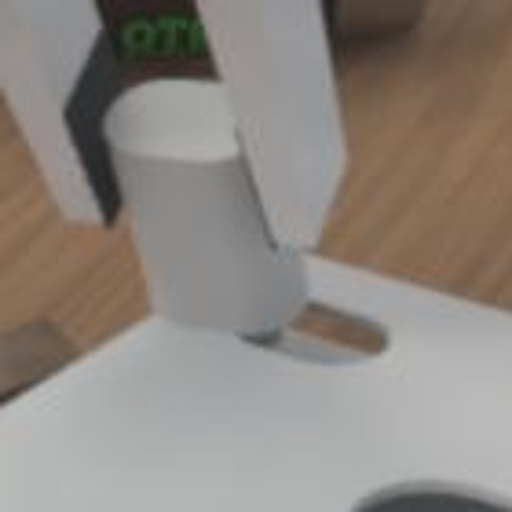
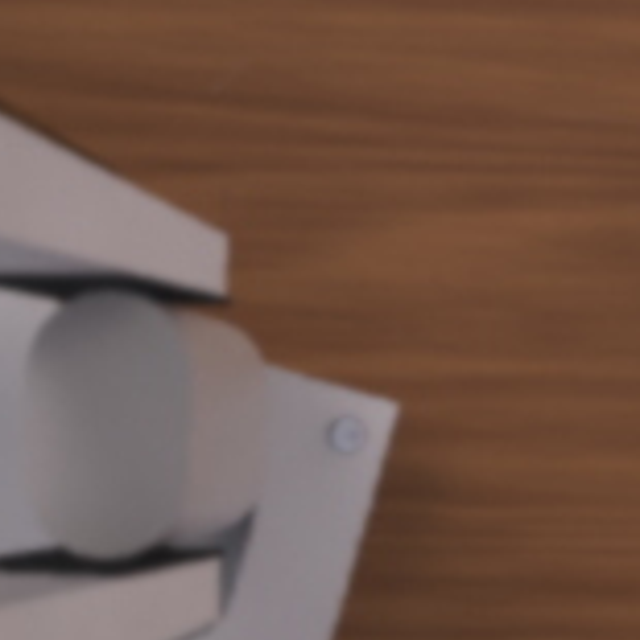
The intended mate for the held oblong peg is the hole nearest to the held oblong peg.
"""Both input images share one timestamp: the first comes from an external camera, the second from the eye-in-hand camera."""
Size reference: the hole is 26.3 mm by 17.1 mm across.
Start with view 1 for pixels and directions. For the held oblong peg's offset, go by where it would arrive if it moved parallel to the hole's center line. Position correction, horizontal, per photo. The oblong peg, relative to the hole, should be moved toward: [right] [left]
Right
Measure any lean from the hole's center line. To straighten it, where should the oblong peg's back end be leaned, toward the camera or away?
It should be leaned away from the camera.
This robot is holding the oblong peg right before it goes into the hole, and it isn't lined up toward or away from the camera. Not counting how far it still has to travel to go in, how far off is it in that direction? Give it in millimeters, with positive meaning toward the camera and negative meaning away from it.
-7.3 mm
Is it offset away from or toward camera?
Away
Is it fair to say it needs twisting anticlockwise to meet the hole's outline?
No
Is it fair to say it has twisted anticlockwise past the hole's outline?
Yes
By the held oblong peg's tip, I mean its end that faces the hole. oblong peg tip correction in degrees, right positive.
-8
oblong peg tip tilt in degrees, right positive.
8
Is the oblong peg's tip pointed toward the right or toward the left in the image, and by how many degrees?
Toward the right, 8°
